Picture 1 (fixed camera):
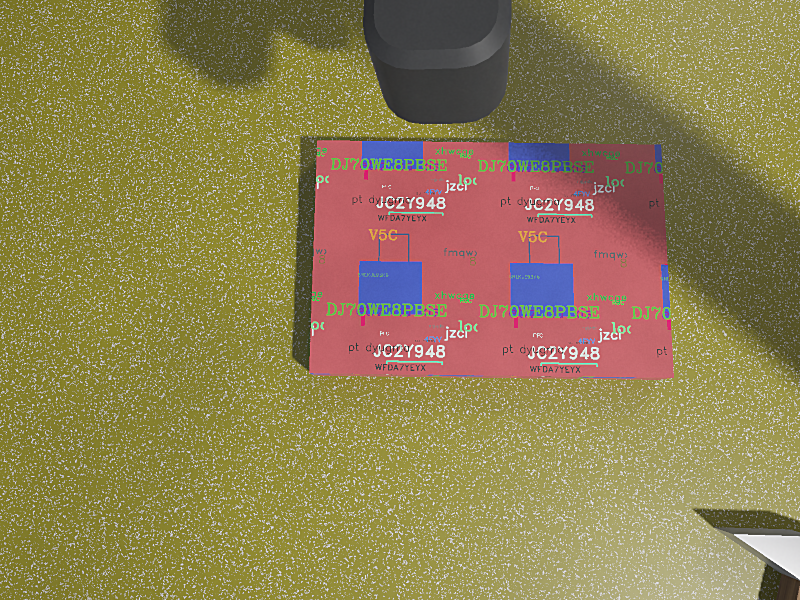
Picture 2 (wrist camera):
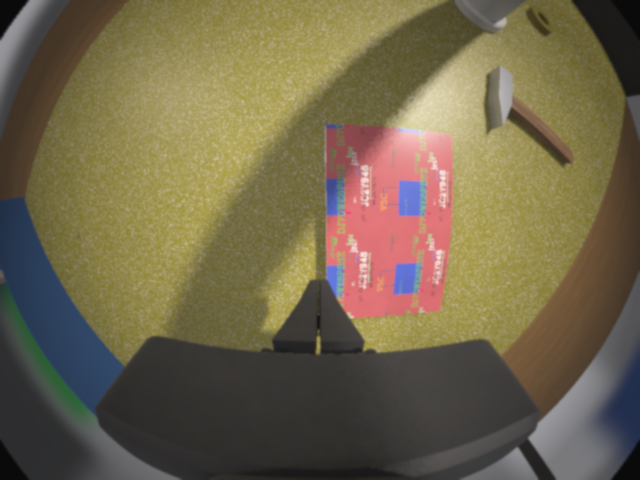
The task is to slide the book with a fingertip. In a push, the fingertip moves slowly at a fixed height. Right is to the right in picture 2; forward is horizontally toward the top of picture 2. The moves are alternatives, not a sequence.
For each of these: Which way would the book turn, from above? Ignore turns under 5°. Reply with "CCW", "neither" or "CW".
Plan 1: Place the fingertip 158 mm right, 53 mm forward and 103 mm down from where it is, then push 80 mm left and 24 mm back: neither
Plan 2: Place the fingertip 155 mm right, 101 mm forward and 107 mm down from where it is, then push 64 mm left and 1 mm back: CCW
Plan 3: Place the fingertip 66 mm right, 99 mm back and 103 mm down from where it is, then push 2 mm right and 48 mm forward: neither
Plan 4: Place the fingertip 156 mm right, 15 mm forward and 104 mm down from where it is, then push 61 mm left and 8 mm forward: neither
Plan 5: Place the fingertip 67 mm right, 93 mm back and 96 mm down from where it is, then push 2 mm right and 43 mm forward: neither
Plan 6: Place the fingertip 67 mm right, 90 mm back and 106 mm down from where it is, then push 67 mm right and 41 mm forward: CCW
